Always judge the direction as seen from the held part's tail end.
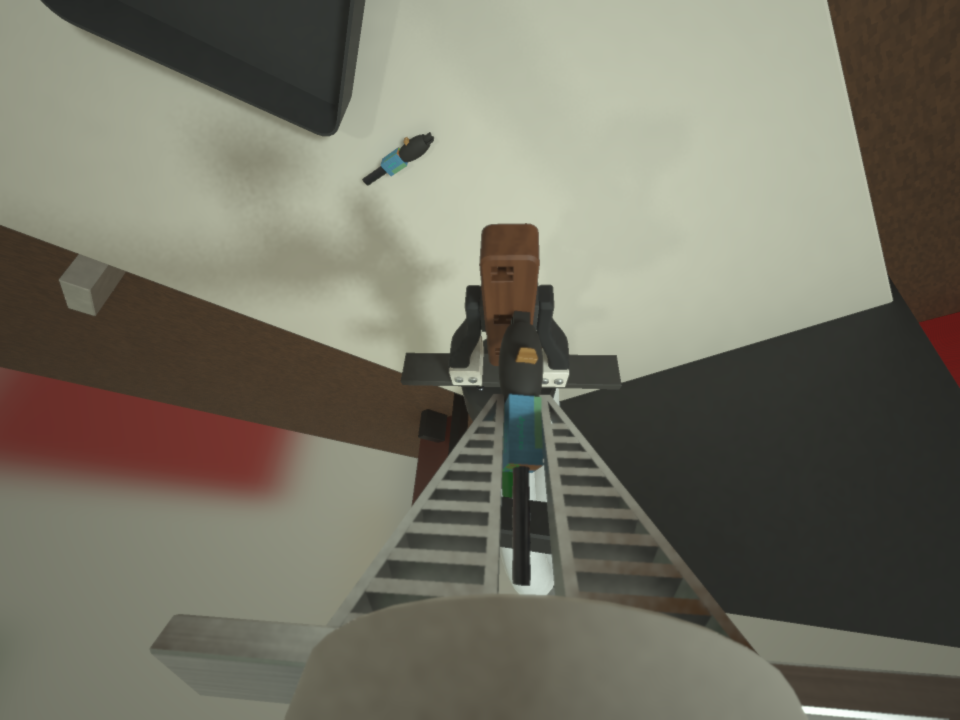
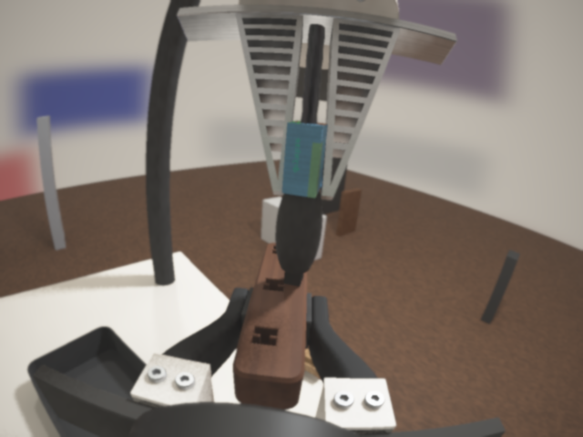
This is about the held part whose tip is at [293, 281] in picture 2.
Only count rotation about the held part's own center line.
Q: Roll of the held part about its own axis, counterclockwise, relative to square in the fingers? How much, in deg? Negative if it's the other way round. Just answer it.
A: -10
